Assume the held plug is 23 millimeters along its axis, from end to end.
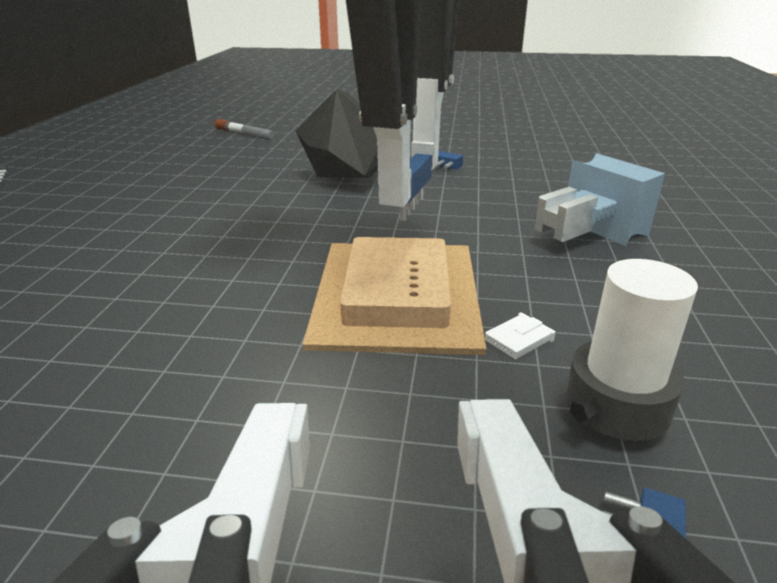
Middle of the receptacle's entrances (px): (414, 277)
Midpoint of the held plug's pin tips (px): (412, 208)
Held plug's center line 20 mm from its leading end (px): (413, 170)
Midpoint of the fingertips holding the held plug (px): (410, 182)
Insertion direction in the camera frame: [0.00, 0.86, 0.52]
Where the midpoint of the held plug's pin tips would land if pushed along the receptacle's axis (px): (411, 257)
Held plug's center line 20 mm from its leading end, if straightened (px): (412, 170)
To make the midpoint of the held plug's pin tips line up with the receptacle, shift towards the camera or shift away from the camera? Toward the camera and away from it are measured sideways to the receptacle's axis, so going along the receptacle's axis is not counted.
Towards
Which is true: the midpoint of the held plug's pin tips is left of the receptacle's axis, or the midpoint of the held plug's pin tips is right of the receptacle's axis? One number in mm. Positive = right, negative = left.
-1.8
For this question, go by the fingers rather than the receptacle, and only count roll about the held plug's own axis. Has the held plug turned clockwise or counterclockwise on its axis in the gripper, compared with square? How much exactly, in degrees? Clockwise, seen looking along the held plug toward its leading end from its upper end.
0.0°
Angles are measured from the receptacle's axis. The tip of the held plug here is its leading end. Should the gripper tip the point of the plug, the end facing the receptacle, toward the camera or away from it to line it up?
Away from it
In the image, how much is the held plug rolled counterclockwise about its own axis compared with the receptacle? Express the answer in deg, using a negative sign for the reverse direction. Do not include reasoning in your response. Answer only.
-15.6
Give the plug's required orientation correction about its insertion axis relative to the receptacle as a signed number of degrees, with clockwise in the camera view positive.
-15.6°
